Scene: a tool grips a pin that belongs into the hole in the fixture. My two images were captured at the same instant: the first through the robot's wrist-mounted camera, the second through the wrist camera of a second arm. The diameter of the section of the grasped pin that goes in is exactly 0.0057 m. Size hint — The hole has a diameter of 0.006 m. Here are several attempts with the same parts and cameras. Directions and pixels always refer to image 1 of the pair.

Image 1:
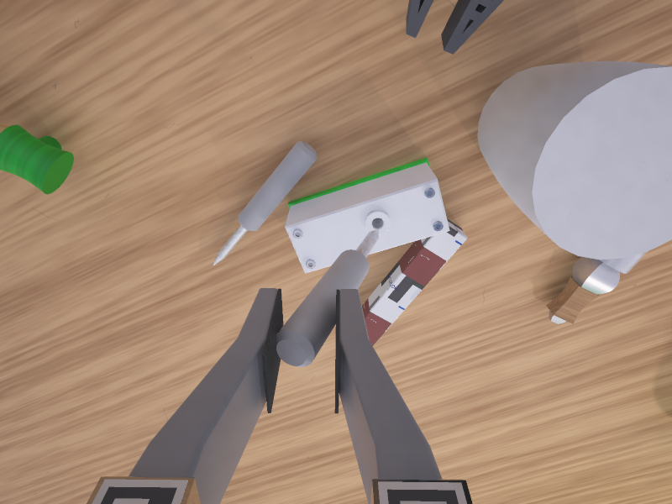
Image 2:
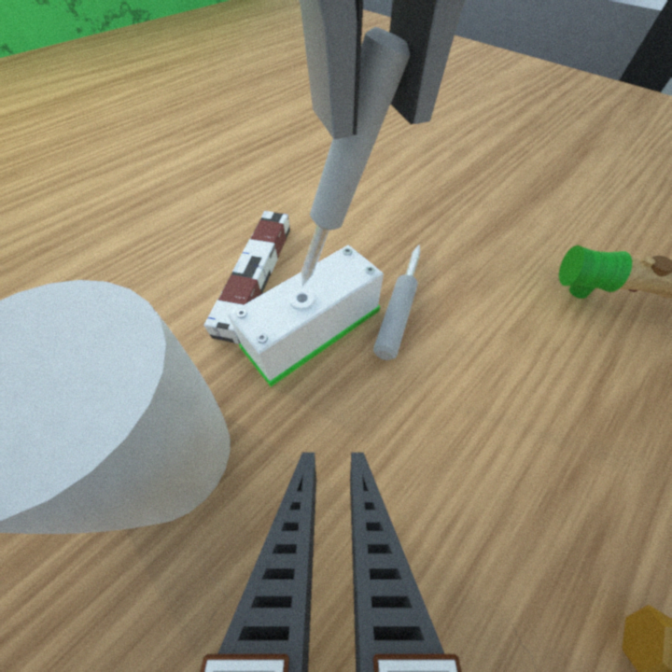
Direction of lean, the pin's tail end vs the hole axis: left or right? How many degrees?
left, 20°
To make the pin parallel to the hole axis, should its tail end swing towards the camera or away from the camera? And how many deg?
away, 5°
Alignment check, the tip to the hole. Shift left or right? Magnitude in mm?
right, 0.6 mm
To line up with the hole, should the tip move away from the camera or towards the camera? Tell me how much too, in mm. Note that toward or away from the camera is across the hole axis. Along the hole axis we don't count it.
away, 1.3 mm
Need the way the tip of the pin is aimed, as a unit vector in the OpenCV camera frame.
[0.35, -0.42, 0.84]

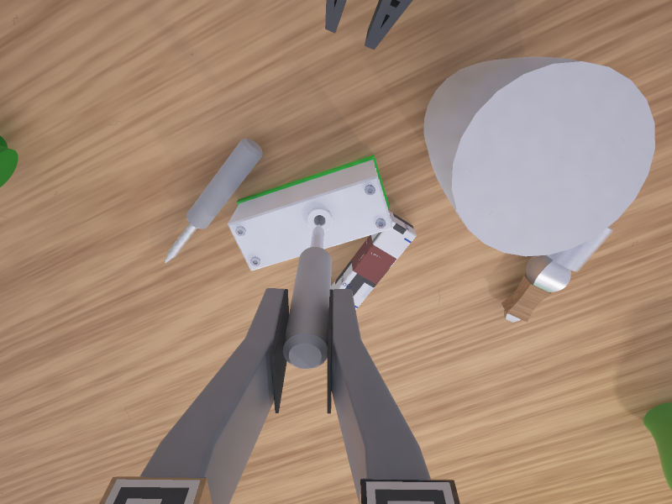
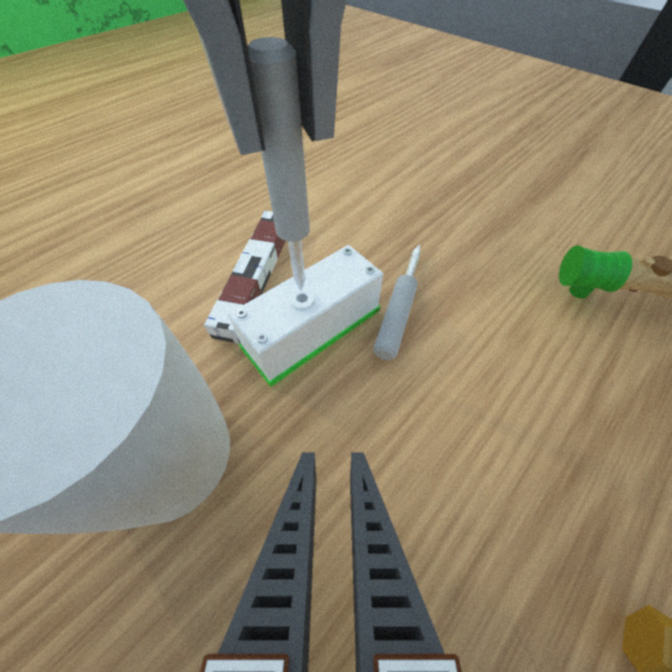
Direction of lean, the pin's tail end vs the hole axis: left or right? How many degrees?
0°
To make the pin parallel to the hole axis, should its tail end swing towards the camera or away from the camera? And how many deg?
0°
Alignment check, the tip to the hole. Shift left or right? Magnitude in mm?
0.0 mm
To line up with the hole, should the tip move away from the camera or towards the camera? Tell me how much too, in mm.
0.0 mm
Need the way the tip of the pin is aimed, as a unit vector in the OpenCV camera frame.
[0.00, -0.46, 0.89]
